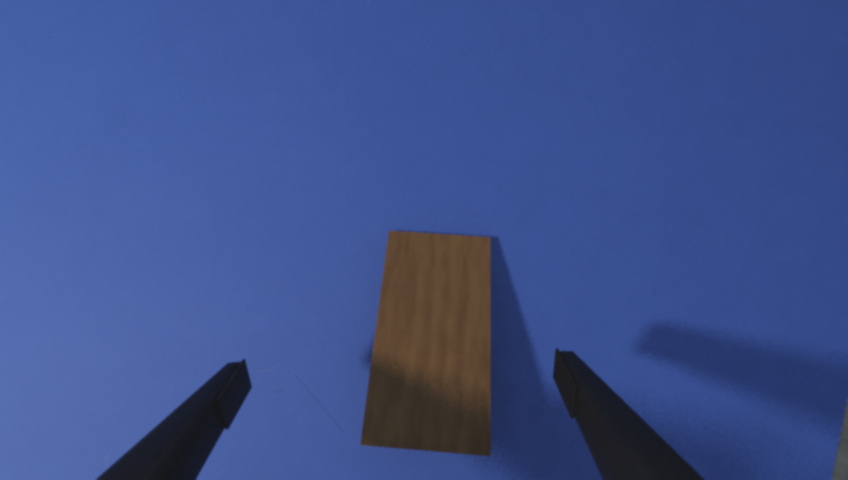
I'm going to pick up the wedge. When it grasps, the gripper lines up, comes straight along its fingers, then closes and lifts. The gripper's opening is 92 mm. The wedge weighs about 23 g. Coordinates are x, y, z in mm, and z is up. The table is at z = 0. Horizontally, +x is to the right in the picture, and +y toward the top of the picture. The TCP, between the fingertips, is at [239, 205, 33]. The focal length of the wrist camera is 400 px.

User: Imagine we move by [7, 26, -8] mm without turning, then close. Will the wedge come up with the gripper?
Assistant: No.
